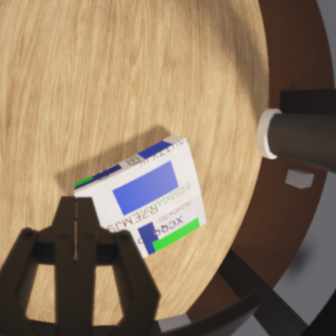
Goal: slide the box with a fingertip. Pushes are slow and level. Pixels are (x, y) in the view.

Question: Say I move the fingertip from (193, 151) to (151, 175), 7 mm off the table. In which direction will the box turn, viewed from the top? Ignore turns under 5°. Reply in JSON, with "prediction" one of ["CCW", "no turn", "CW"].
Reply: {"prediction": "CCW"}
